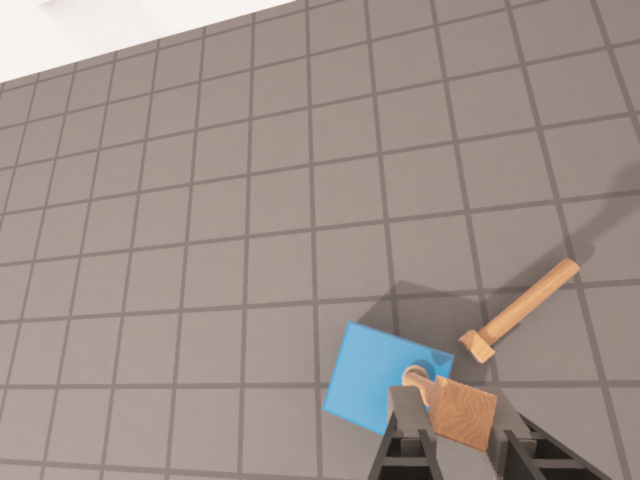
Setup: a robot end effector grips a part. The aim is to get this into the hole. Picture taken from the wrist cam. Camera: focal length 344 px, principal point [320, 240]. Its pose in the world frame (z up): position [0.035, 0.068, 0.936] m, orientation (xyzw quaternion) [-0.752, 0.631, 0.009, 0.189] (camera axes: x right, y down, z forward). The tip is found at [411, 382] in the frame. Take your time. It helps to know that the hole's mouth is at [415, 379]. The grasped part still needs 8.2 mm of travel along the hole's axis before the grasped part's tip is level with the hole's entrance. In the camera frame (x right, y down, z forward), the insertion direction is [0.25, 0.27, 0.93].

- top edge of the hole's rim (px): [414, 368]
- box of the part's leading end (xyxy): [402, 372, 420, 392]
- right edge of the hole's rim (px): [426, 379]
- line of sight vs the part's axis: 13 degrees
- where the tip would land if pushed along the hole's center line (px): [411, 380]
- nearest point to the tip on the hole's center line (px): [415, 380]
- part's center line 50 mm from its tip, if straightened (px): [411, 399]

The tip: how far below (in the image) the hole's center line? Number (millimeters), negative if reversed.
1

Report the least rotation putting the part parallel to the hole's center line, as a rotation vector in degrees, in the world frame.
[-11, -2, 0]

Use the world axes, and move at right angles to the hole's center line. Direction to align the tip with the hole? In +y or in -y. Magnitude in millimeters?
-y, 2 mm

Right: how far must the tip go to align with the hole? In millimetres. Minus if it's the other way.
2

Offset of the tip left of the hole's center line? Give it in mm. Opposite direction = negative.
2

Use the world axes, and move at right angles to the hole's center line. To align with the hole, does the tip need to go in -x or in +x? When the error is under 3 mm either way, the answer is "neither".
neither

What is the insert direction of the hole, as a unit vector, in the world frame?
[0.00, 0.00, -1.00]

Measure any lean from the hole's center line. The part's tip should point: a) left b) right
b

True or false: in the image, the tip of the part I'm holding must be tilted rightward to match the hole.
True
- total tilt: 11 degrees
